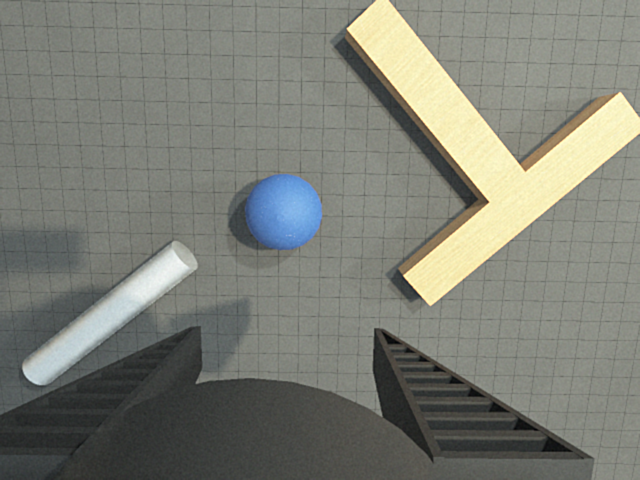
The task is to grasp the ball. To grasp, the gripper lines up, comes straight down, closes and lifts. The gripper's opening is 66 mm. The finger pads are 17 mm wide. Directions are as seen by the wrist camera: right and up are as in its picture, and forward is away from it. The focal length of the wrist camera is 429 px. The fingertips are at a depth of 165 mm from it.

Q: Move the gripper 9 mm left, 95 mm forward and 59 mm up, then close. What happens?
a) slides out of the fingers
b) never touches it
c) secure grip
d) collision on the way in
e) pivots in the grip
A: c

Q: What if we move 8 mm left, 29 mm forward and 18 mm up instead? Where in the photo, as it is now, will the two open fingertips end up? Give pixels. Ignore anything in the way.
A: [201, 290] and [347, 292]

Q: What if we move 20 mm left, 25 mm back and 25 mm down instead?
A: [118, 442] and [321, 444]

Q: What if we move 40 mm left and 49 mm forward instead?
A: [148, 322] and [281, 324]

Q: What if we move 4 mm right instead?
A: [211, 347] and [383, 349]

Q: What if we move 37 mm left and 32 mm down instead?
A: [105, 431] and [277, 432]

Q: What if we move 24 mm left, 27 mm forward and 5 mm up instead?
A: [165, 321] and [313, 323]
